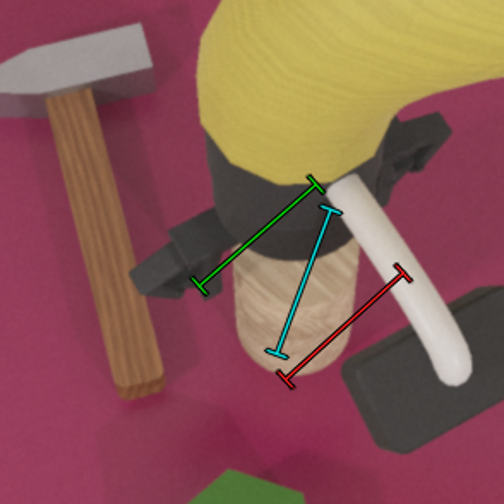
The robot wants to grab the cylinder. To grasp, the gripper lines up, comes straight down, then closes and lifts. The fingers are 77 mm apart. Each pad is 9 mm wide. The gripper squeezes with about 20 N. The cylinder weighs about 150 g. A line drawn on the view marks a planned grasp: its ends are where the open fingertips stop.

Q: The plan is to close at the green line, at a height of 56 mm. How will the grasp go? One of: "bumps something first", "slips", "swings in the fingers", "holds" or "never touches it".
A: slips
